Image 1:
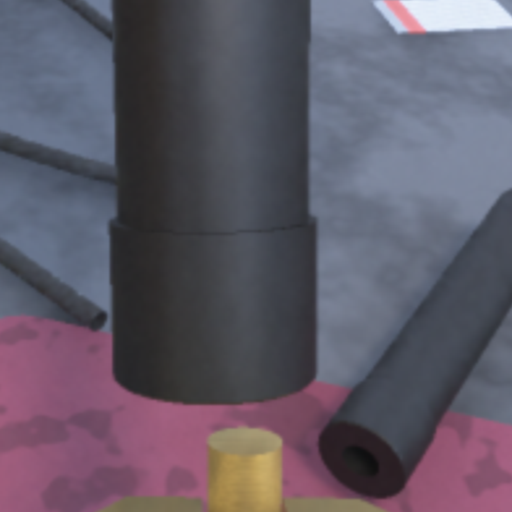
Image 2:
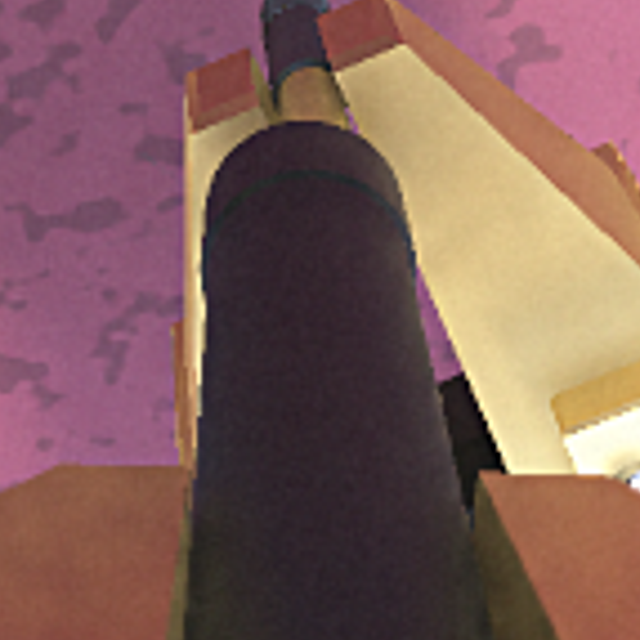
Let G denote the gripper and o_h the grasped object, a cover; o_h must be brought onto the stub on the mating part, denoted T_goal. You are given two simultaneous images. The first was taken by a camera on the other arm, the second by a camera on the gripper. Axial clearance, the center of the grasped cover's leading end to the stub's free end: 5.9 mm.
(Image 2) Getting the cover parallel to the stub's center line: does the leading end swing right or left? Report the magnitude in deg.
1° left
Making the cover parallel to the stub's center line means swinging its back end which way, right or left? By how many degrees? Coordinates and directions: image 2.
1° right
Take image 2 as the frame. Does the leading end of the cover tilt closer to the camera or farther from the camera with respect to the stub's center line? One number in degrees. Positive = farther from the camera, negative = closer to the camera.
2
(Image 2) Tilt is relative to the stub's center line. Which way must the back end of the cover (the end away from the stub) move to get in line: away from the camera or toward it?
Away from the camera
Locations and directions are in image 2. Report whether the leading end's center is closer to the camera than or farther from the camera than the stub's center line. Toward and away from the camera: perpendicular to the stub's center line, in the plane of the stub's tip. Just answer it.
farther
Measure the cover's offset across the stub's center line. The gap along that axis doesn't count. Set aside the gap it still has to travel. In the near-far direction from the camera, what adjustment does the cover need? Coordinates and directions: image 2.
Move it nearer the camera.
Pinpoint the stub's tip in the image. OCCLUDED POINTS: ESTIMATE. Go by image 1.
(244, 441)
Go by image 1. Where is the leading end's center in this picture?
(214, 375)
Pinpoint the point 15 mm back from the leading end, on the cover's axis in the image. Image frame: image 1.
(212, 186)
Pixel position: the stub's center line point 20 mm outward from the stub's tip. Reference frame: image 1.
(247, 197)
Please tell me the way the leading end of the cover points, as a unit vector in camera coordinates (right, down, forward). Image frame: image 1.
[0.02, 0.99, 0.16]
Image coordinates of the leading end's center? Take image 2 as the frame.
(304, 213)
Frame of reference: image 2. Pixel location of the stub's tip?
(323, 165)
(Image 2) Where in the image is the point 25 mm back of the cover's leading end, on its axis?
(314, 343)
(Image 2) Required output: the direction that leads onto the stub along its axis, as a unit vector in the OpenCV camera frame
[-0.01, -0.28, 0.96]
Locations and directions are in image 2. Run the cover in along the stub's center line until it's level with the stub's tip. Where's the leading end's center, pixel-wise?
(300, 187)
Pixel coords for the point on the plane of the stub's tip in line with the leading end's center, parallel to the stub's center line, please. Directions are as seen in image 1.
(214, 445)
